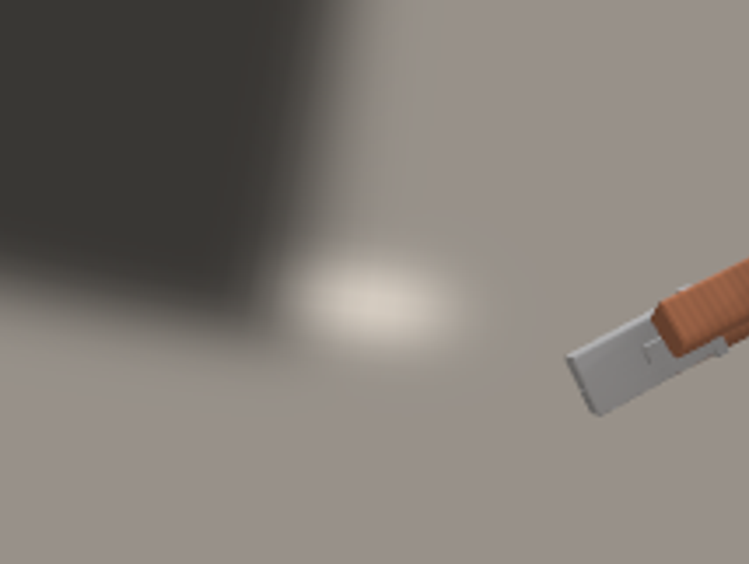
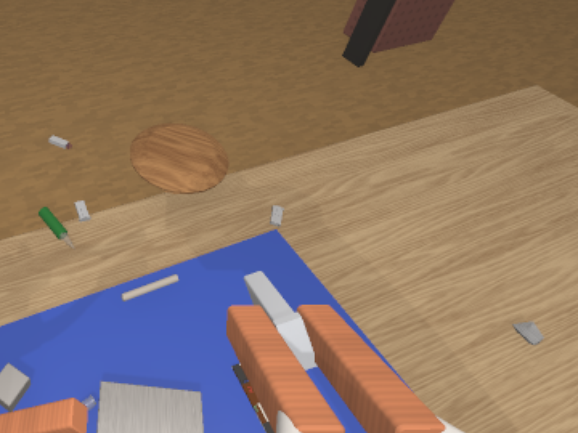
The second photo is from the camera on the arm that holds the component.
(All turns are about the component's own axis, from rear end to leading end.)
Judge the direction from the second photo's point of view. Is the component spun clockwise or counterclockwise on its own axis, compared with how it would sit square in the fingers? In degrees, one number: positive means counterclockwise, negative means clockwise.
22
